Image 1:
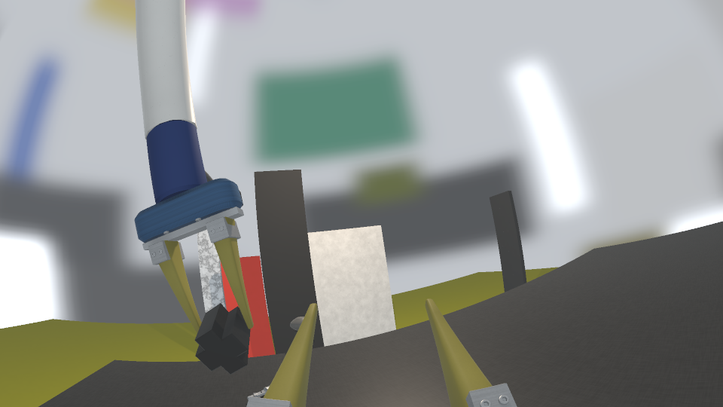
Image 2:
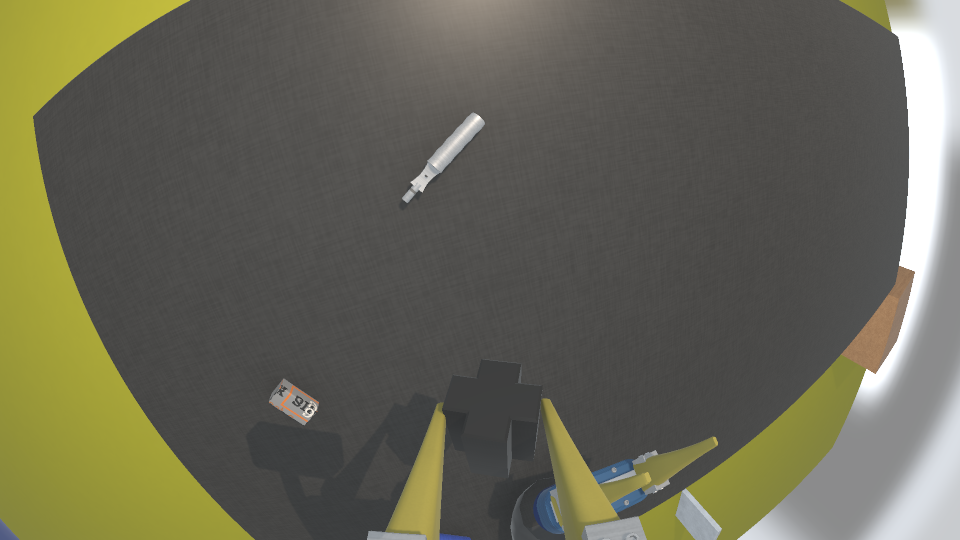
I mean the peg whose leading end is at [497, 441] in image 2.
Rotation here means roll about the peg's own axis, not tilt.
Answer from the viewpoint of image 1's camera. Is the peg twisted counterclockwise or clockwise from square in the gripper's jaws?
Counterclockwise
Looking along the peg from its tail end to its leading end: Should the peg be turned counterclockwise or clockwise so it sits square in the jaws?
Counterclockwise
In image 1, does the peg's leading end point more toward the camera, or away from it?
Toward
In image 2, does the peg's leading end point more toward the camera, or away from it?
Away
